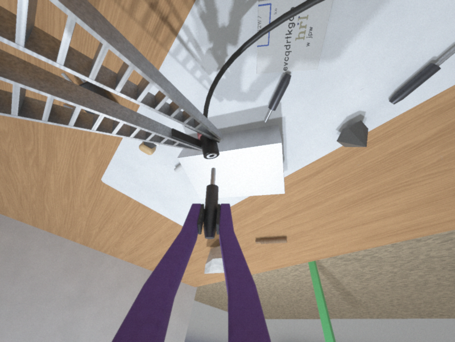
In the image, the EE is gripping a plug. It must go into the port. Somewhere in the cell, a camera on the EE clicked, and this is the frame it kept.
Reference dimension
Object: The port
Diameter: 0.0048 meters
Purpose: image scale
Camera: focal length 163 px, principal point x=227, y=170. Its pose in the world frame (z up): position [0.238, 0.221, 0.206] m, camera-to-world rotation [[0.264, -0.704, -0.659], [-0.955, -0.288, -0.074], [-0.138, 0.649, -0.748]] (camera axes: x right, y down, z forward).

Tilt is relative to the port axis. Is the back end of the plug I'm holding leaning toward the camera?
Yes.
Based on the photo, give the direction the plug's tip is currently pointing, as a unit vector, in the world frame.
[0.22, 0.20, -0.96]
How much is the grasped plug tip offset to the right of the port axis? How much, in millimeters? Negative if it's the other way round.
-0.7
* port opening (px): x=211, y=155
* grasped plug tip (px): x=213, y=168
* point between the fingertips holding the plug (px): x=211, y=208
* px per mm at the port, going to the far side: 0.5
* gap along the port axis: 12.3 mm
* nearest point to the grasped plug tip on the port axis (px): x=214, y=168
